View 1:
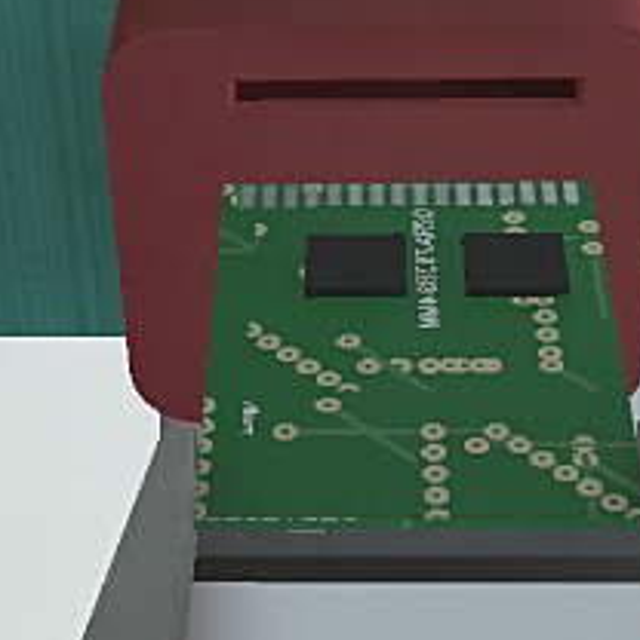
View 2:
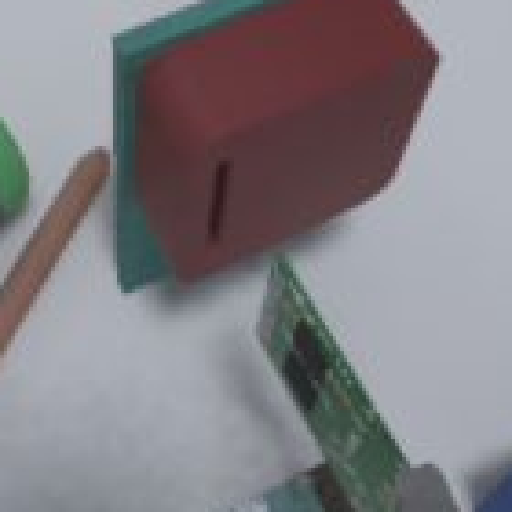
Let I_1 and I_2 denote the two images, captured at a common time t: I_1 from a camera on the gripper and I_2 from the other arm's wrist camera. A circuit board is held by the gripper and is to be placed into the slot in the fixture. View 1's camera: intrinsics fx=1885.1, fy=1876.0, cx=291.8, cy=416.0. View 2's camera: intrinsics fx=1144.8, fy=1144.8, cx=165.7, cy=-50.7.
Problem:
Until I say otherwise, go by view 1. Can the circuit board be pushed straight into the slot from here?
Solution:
Yes. It's lined up and straight, so guide it straight in.
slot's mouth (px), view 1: [405, 93]
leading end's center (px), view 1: [406, 188]
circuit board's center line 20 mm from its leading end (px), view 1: [412, 316]
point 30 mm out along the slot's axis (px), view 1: [412, 261]
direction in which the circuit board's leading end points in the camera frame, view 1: [0.02, -0.65, 0.76]
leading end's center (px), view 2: [267, 295]
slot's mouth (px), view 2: [218, 208]
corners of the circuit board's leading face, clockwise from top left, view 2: [273, 256], [281, 251], [262, 329], [254, 333]
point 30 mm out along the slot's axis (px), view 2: [302, 356]
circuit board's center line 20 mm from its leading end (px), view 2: [328, 400]
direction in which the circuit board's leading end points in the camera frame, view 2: [-0.46, -0.70, 0.55]
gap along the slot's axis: 18.1 mm
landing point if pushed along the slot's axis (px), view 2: [218, 209]
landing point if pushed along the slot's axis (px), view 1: [403, 92]
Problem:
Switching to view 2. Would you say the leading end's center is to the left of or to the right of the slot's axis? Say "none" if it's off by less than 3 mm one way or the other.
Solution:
none
